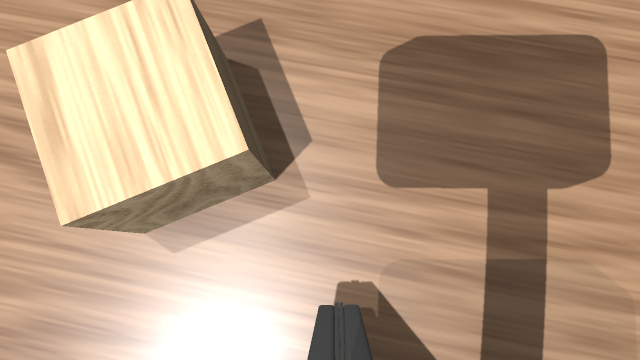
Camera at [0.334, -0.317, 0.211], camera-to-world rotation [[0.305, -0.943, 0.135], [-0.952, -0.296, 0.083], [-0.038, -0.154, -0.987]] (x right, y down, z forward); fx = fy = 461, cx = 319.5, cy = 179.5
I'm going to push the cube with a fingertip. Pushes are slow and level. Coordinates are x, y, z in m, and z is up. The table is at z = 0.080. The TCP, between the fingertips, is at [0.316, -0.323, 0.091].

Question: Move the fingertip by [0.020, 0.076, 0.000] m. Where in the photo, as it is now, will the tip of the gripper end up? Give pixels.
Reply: [94, 160]

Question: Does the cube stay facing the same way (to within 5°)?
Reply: No.

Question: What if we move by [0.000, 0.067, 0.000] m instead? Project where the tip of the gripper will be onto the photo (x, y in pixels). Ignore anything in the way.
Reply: [97, 243]
